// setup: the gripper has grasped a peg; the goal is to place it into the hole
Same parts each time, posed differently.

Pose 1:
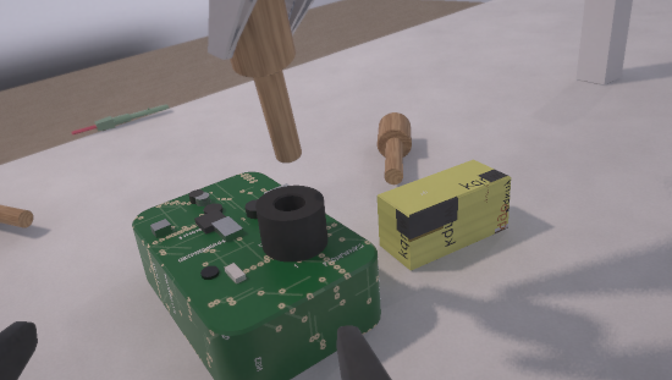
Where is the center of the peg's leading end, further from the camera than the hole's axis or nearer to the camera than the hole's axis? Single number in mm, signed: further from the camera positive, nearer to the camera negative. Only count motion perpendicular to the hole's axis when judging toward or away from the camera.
3.0

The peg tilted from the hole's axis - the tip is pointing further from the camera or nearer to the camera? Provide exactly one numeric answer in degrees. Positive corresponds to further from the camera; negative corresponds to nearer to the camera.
16

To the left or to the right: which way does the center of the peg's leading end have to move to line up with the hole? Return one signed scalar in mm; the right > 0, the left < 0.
-1.5

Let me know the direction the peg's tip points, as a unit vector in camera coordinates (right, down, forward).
[0.21, 0.74, 0.64]

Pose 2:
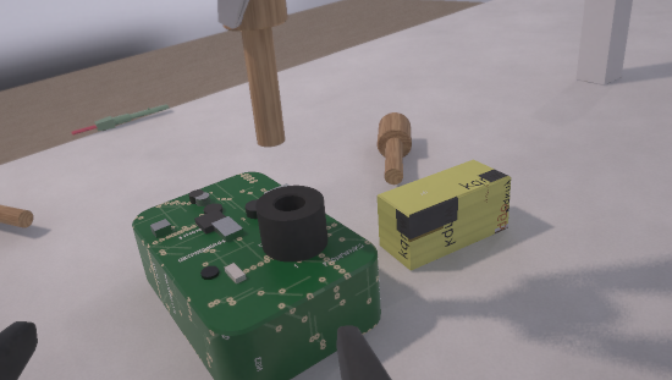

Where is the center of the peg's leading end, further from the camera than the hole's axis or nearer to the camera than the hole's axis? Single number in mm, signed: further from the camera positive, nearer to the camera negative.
-2.7

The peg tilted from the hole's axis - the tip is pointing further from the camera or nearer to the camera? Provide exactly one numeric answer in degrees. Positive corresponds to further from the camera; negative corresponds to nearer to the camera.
0

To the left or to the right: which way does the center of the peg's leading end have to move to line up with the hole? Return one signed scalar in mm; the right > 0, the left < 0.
2.8

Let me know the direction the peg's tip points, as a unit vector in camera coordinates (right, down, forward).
[0.12, 0.91, 0.41]

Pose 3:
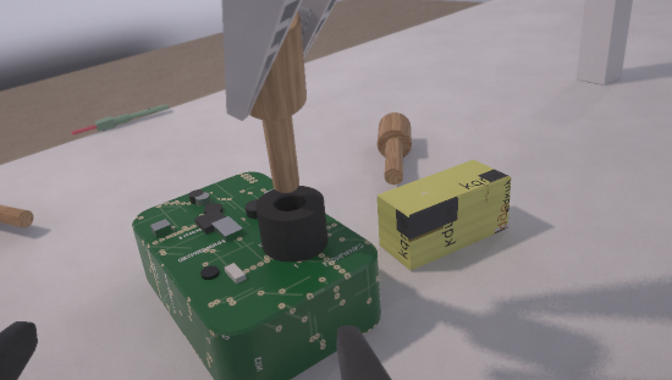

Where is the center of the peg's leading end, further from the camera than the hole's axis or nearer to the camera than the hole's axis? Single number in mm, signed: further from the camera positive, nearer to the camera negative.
0.4

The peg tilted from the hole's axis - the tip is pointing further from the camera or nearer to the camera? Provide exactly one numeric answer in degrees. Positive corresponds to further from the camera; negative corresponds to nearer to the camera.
22

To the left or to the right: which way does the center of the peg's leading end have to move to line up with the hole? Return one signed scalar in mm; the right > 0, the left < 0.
0.2

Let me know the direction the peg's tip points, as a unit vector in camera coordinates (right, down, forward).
[0.11, 0.69, 0.71]

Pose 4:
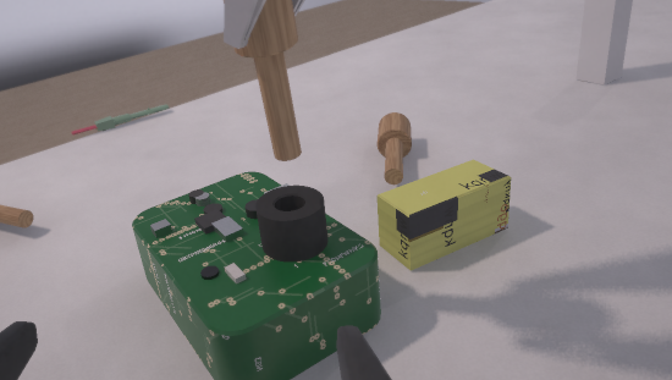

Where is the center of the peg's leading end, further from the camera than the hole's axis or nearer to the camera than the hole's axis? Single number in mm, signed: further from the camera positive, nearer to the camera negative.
-0.7

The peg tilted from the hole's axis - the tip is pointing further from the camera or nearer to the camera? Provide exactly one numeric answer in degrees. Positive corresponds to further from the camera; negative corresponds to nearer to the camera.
6

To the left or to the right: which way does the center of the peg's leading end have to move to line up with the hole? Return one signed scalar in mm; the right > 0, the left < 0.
-1.3

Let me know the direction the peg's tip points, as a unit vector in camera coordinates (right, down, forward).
[0.18, 0.85, 0.49]

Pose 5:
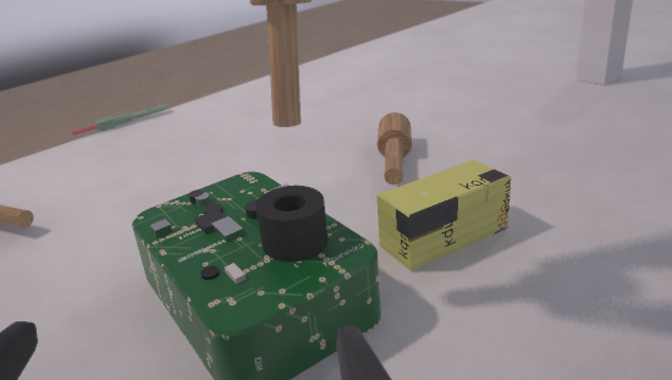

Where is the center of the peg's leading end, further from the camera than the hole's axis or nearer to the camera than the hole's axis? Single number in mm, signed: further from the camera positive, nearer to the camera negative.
0.4

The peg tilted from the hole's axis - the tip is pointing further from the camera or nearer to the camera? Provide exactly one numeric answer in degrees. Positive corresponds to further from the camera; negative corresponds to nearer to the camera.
-6

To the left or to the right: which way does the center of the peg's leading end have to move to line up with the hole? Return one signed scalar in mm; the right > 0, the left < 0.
-2.1

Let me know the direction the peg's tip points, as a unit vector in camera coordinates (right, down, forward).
[0.05, 0.95, 0.31]

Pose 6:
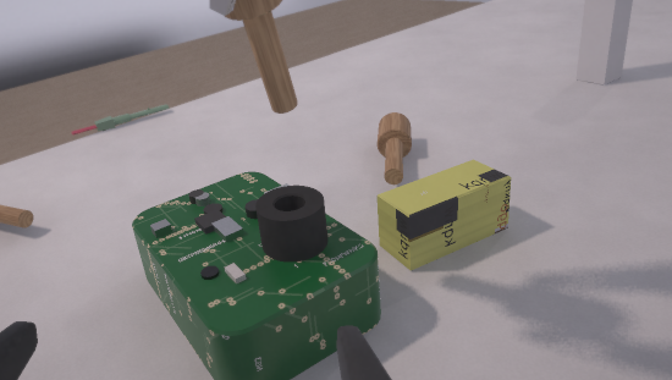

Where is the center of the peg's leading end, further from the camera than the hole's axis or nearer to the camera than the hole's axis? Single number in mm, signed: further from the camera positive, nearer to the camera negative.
8.3

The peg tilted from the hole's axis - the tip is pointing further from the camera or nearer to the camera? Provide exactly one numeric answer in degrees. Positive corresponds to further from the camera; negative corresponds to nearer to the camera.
16

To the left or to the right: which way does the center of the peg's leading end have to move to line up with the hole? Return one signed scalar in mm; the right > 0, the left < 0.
-2.1

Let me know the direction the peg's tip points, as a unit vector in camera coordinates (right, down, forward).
[0.26, 0.73, 0.63]

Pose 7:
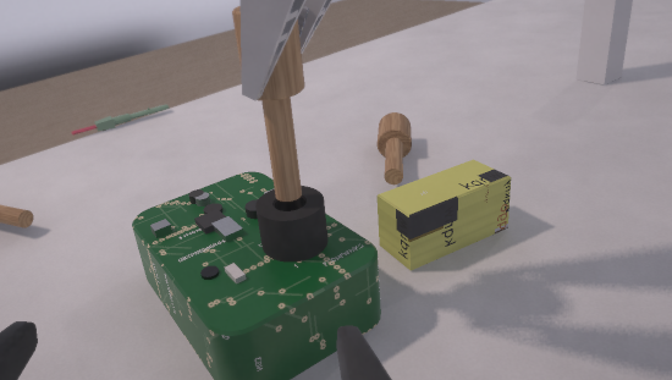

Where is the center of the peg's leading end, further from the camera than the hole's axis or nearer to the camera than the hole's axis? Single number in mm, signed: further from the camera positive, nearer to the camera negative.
0.0

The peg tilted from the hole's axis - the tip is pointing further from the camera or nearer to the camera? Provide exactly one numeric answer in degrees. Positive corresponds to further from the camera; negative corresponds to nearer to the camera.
0

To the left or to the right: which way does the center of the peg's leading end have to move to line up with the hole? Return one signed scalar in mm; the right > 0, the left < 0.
0.0

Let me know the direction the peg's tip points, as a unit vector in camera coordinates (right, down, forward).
[0.13, 0.91, 0.40]

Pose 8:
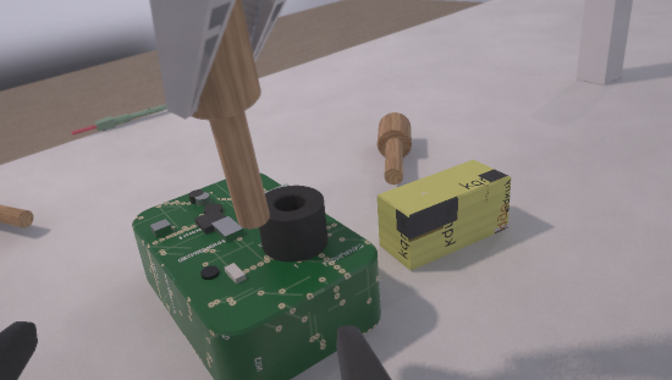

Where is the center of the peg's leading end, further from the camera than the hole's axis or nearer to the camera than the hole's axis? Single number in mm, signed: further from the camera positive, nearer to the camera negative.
-25.8

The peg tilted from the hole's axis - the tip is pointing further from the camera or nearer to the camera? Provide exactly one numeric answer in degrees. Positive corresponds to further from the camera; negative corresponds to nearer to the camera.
9

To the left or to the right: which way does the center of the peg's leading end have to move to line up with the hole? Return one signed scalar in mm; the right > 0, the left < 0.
9.9

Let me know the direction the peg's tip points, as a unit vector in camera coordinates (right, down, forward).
[0.18, 0.83, 0.53]
